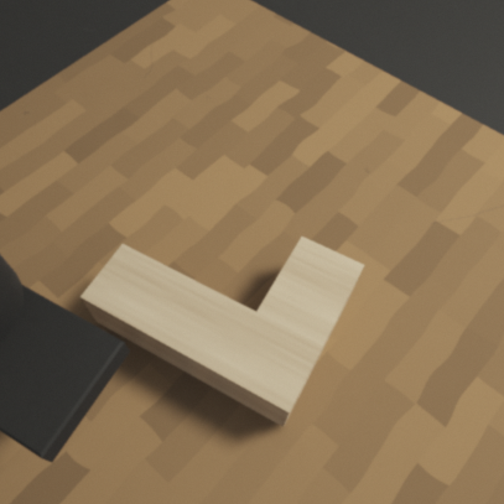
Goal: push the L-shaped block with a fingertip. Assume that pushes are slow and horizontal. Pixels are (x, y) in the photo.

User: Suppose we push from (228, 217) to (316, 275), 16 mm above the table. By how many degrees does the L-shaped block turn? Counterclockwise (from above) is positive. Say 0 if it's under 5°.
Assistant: -23

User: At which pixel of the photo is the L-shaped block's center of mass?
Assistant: (234, 323)

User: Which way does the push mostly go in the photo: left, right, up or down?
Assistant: right
